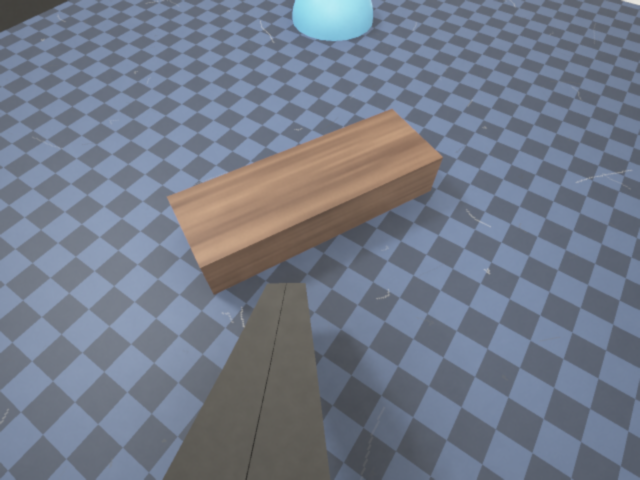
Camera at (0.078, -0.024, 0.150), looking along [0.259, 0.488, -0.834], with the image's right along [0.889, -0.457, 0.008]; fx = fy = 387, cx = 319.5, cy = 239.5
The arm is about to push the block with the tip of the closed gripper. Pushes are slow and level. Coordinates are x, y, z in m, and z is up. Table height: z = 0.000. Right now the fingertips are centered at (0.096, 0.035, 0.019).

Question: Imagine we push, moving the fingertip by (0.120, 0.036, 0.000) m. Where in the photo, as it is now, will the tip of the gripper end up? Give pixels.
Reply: (477, 138)

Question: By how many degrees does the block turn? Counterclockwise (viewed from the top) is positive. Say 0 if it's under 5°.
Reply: 0

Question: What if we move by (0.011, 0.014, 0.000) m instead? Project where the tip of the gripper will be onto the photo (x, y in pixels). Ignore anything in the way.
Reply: (298, 257)

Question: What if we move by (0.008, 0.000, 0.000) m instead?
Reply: (306, 289)

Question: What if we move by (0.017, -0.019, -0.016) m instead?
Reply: (348, 338)
